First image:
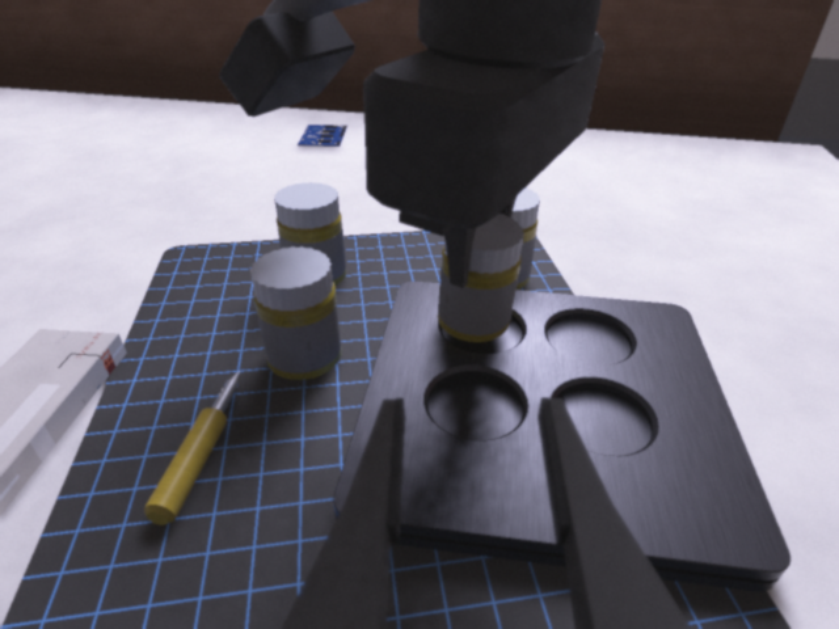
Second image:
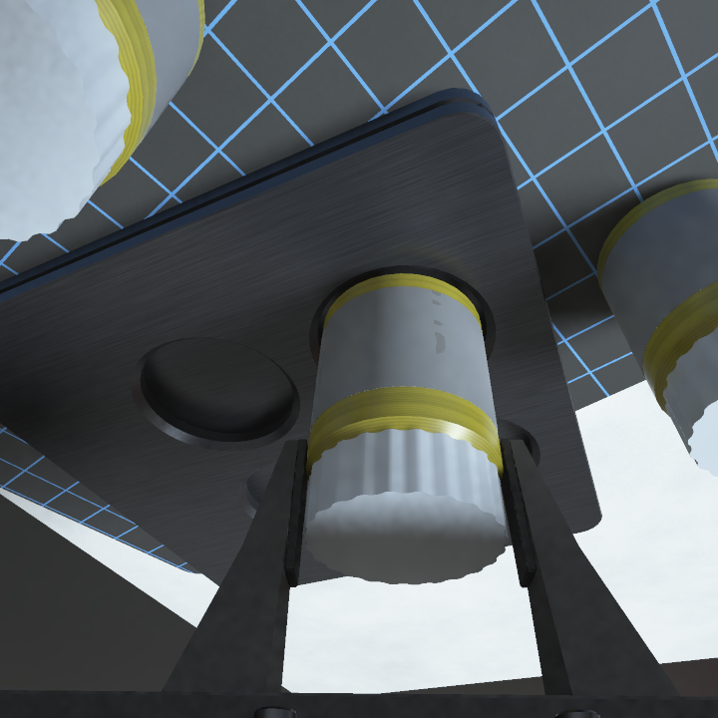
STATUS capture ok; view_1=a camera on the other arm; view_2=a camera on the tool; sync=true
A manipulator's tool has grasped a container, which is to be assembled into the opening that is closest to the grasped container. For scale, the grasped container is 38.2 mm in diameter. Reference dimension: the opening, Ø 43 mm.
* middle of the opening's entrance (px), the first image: x=482, y=324
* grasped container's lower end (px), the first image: x=473, y=320
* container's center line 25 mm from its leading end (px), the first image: x=478, y=282
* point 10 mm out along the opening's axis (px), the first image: x=483, y=309
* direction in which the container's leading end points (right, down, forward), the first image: [-0.05, 0.76, 0.64]
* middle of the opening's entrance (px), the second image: x=401, y=343
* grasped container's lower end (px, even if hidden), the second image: x=401, y=330
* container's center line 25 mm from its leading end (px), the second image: x=402, y=410
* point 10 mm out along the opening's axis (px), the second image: x=403, y=370
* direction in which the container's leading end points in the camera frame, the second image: [0.04, -0.72, 0.69]
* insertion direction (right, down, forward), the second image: [0.01, -0.69, 0.72]
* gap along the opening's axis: 1.1 mm
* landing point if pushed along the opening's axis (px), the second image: x=401, y=327
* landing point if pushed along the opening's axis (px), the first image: x=473, y=322
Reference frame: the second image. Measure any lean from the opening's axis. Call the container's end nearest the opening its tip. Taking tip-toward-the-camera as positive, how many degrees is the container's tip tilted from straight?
3 degrees
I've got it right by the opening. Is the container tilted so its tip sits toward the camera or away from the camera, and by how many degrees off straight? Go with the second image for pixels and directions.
Tip toward the camera, 3°
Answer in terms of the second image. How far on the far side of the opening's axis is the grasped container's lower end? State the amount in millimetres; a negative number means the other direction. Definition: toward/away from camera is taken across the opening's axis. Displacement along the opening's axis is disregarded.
-5.2
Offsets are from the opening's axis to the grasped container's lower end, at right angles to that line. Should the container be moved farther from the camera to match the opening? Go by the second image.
Yes
